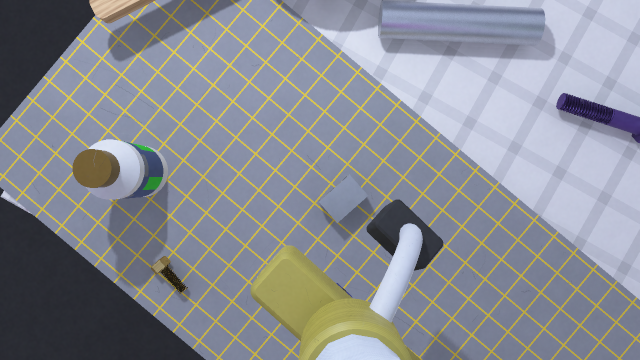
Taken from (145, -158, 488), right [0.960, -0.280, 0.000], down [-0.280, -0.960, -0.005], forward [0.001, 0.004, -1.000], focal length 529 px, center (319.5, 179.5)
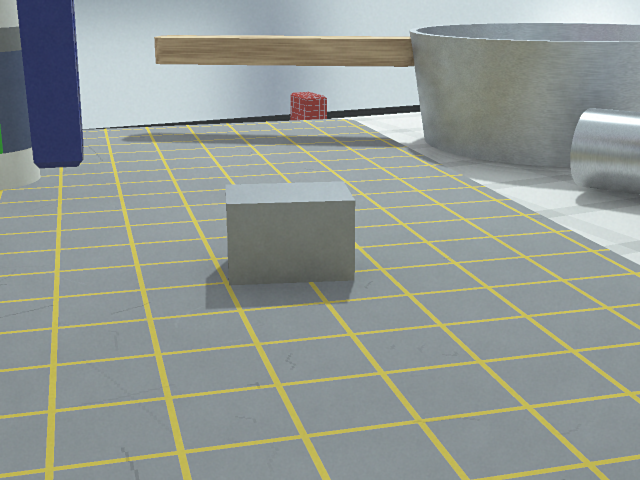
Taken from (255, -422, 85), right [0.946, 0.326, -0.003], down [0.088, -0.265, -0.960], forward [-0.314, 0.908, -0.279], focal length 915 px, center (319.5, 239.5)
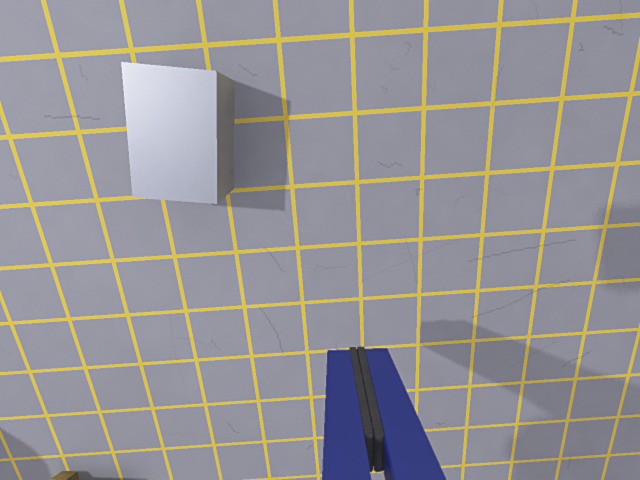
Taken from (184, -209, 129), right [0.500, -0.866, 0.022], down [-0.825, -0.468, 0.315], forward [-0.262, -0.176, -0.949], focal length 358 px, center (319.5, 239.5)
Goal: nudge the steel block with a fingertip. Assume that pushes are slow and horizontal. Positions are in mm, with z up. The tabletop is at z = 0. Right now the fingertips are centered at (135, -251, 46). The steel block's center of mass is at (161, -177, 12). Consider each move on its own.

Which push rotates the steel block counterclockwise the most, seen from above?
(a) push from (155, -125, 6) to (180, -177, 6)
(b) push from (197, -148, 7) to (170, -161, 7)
(b)
